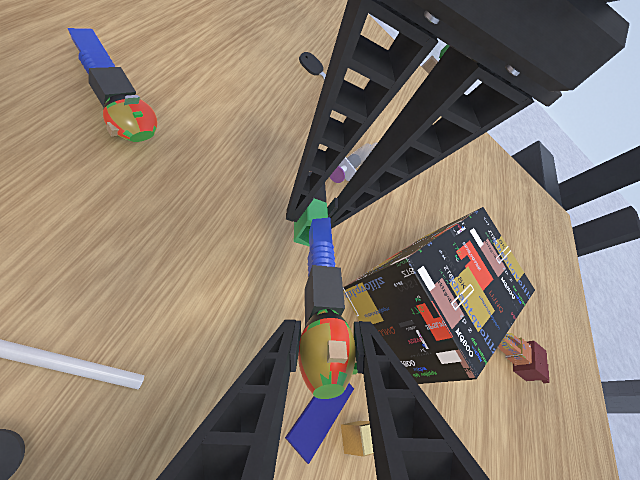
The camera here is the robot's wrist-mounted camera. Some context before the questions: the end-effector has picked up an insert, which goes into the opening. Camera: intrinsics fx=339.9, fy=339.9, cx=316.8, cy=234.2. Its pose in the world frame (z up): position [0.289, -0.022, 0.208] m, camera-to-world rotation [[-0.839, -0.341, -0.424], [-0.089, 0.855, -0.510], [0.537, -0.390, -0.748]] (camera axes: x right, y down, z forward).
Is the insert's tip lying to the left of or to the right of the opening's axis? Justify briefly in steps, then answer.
Tip at (318, 226), opening at (310, 234)
Gap along the axis ≈ 7.7 mm
Pushed straight in, it lands at (318, 215)
Its miss has a component of 8.1 px right
Scale that way ≈ 1.85 px/mm
Offset = 8.1 / 1.85 = 4.4 mm
So: right
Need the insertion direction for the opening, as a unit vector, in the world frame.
[0.00, -0.97, -0.24]
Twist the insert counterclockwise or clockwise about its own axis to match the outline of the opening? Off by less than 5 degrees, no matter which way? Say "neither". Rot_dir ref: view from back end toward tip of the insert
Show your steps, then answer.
Across its tip, its midline runs from (310, 225) to (326, 226)
Matched to the opening, that would run from (311, 223) to (325, 228)
So it's rolled about 15° counterclockwise
So: clockwise
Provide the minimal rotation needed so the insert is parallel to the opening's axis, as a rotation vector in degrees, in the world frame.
[0, 0, 0]
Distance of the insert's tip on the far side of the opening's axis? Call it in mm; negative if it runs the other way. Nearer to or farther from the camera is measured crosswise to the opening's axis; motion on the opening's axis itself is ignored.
-14.5
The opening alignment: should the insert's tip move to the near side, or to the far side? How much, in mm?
14.5 mm to the far side
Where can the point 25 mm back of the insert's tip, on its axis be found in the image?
(321, 265)
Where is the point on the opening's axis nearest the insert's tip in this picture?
(311, 244)
